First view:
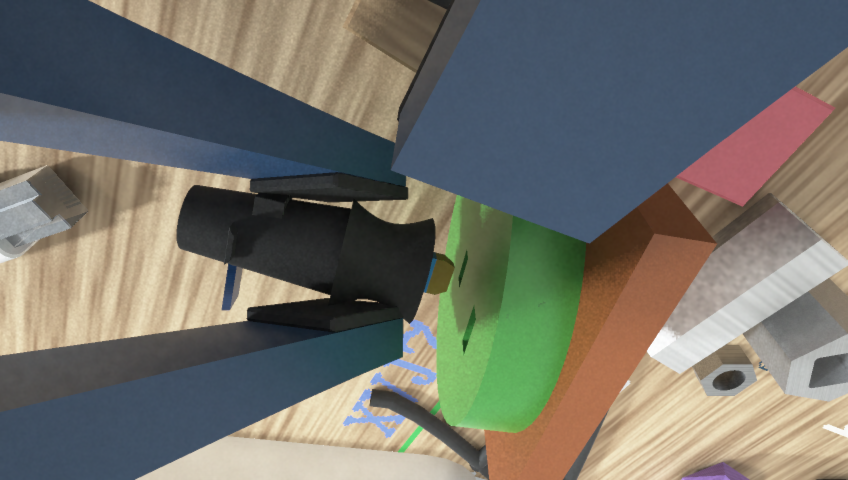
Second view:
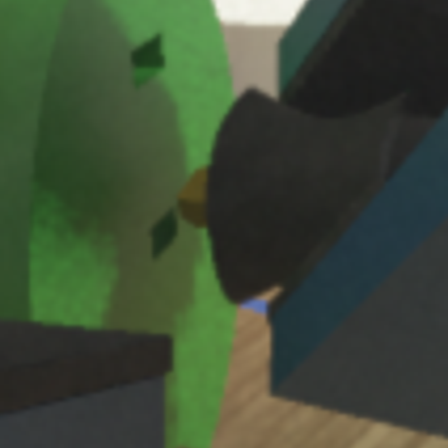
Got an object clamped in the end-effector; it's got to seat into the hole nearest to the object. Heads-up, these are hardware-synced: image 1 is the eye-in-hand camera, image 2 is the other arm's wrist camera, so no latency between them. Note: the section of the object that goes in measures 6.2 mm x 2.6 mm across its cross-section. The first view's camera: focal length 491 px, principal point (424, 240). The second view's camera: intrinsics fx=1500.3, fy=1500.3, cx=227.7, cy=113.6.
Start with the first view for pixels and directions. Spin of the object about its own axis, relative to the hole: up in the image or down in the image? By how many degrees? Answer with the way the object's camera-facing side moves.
13° up

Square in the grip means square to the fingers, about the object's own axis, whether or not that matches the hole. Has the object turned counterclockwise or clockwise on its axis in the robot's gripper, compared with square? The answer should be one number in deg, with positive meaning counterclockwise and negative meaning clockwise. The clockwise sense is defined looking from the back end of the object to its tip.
-24

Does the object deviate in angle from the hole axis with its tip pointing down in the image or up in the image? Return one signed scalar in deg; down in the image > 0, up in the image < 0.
5

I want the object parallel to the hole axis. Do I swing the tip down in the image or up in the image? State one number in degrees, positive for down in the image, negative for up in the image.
-5

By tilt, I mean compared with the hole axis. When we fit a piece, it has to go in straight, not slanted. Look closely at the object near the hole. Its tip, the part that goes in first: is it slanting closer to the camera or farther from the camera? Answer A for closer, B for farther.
B

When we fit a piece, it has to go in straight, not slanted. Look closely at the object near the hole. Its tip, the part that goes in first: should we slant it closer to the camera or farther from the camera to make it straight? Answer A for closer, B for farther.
A

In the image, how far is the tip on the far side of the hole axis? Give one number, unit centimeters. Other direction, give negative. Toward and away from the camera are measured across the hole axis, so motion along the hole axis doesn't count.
-0.32

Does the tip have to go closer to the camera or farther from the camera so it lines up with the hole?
farther

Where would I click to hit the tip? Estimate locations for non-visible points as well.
(450, 277)

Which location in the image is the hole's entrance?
(463, 268)

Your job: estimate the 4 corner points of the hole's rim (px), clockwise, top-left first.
(466, 248), (468, 258), (459, 288), (458, 277)

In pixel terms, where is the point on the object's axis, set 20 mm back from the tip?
(327, 248)

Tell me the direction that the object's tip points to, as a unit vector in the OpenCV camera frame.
[0.96, 0.23, 0.16]

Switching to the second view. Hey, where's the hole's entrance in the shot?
(164, 232)

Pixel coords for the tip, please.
(188, 193)

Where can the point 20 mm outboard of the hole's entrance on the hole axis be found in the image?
(411, 237)

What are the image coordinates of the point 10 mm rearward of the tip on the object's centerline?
(308, 198)

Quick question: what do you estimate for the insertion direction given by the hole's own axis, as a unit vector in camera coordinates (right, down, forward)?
[-0.96, 0.00, 0.28]

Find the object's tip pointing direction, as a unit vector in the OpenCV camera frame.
[-0.93, -0.02, 0.37]

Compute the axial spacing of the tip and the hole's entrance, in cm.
0.25

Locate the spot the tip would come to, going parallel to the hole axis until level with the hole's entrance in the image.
(158, 192)

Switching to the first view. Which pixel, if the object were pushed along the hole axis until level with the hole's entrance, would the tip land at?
(465, 279)

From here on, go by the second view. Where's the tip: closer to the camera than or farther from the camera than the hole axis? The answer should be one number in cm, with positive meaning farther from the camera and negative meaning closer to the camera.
-0.18

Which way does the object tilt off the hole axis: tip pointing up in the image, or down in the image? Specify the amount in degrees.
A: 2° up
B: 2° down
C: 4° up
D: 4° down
A

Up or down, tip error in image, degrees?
Up 2°
